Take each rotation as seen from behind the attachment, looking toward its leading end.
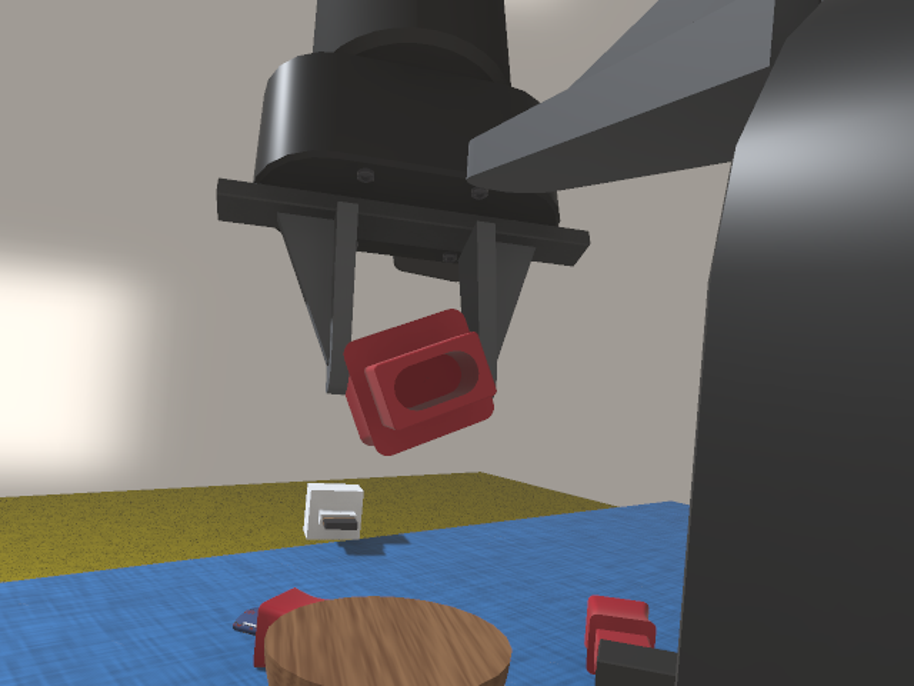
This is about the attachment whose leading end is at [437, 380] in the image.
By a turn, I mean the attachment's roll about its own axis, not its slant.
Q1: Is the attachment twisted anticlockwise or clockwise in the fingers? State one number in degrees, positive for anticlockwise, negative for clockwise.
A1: -23.8
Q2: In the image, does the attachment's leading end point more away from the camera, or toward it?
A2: Toward
